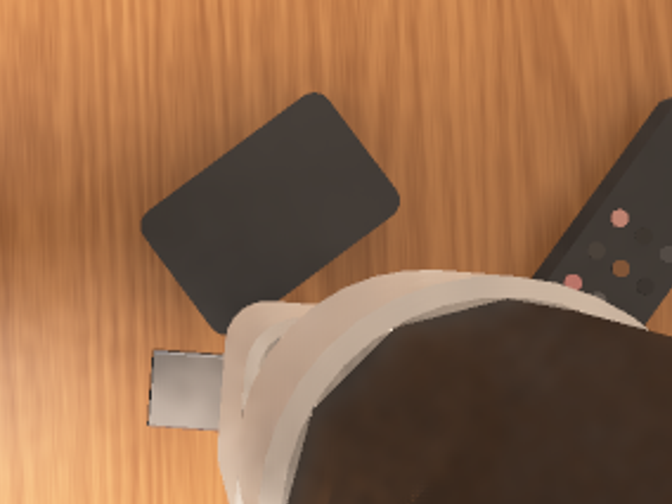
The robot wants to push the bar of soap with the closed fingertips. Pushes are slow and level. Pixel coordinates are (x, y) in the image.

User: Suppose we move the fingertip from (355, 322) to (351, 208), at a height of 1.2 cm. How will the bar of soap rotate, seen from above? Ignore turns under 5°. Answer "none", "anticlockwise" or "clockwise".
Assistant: anticlockwise

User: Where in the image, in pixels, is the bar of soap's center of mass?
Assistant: (266, 214)
